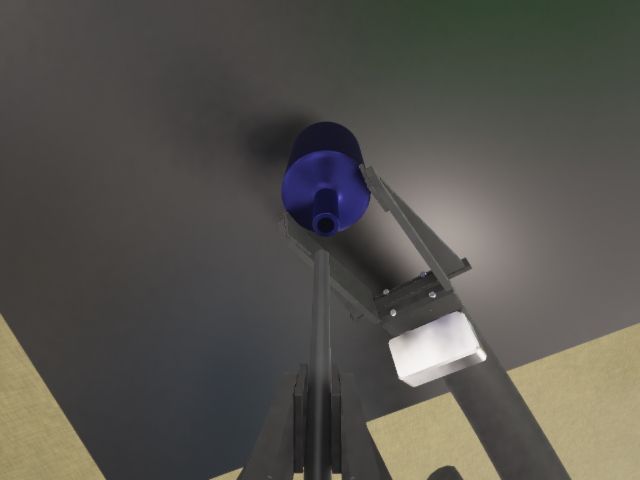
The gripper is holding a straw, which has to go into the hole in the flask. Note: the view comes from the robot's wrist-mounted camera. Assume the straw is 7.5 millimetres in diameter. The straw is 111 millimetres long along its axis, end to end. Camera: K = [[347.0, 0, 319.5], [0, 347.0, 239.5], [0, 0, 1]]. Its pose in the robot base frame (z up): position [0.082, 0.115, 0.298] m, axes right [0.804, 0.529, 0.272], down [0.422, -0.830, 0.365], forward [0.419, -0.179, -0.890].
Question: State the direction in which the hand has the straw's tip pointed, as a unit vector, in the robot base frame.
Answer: [0.15, 0.29, -0.95]

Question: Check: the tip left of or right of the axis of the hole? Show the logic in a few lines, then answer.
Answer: Tip at (321, 255), hole at (325, 225)
Gap along the axis ≈ 2.5 mm
Pushed straight in, it lands at (321, 252)
Its miss has a component of 3.6 px left
Scale that way ≈ 1.95 px/mm
Offset = 3.6 / 1.95 = 1.8 mm
Answer: Left

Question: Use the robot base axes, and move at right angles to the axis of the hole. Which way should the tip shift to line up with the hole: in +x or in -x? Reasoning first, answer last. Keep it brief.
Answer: Move right ≈ 1.8 mm, along [0.80, 0.52, 0.29]
Move away from the camera ≈ -16.5 mm, along [0.58, -0.80, -0.15]
x: 1.8 × 0.8 + -16.5 × 0.58 = -8.1 mm
Answer: -x

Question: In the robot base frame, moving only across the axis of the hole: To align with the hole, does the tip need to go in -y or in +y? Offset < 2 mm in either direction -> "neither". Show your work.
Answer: Move right ≈ 1.8 mm, along [0.80, 0.52, 0.29]
Move away from the camera ≈ -16.5 mm, along [0.58, -0.80, -0.15]
y: 1.8 × 0.52 + -16.5 × -0.8 = 14.1 mm
Answer: +y

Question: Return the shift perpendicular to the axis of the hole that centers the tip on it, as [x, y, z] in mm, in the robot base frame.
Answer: [-8.0, 14.2, 3.1]

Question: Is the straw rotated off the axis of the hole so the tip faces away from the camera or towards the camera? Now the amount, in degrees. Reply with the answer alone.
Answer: 0 degrees

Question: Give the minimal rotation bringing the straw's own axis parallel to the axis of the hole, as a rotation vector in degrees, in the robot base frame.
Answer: [0, 0, 0]

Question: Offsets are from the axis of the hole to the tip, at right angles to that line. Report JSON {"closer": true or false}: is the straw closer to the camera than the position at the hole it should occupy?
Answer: {"closer": false}

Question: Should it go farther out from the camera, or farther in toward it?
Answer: Farther in toward the camera, 16.5 mm.

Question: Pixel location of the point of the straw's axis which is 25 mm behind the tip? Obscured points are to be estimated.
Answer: (321, 286)

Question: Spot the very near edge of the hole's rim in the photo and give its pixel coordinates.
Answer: (325, 217)

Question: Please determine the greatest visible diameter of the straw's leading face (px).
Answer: 14

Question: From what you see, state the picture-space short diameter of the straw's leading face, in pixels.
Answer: 12

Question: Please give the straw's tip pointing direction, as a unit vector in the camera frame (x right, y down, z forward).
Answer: [0.02, -0.52, 0.85]

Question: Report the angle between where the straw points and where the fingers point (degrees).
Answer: 32

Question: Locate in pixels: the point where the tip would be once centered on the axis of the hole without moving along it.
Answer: (325, 227)

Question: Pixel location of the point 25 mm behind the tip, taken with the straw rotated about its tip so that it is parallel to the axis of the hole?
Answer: (321, 286)
